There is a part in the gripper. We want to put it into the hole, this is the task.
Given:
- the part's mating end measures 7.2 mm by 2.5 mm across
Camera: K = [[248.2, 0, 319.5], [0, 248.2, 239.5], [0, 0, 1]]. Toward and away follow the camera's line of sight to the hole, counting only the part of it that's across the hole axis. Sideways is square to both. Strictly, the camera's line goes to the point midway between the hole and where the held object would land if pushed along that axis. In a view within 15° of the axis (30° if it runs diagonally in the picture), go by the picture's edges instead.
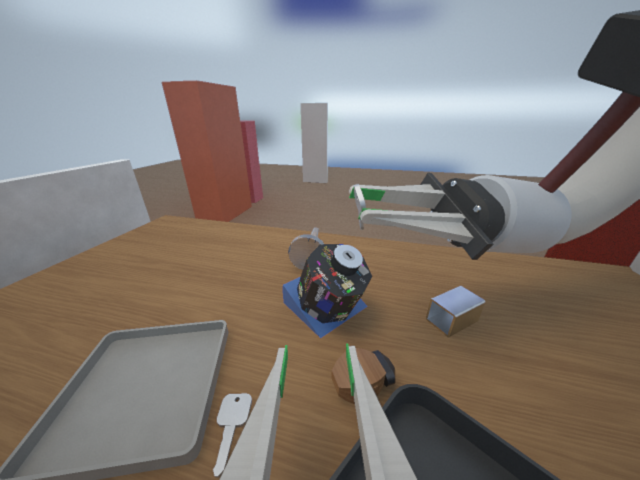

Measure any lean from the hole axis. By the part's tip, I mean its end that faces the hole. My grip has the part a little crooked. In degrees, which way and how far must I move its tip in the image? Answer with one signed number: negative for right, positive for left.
15°
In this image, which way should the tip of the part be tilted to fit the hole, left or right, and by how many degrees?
Left, 15 degrees
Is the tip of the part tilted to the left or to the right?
The tip is tilted to the right.
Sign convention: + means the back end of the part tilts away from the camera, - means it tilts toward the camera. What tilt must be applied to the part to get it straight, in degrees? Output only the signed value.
+26
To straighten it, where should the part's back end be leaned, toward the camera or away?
It should be leaned away from the camera.
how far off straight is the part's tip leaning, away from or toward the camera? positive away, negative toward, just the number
+26°
